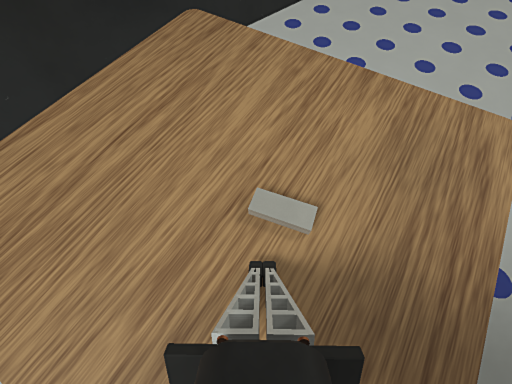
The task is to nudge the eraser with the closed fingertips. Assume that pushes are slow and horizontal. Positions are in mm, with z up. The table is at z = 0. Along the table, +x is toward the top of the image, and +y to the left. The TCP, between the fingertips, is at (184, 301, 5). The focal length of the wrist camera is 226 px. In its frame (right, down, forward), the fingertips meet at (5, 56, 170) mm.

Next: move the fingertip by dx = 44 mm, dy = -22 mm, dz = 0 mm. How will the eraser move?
It slides, and turns counterclockwise by about 20° (seen from above).

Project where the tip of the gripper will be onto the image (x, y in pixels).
(288, 212)

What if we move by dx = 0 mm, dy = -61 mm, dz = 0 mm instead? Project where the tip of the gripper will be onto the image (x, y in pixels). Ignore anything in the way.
(344, 266)

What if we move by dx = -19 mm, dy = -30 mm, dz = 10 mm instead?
(307, 294)

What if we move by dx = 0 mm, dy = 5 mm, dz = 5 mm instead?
(256, 265)

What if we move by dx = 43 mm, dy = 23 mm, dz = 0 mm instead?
(234, 213)
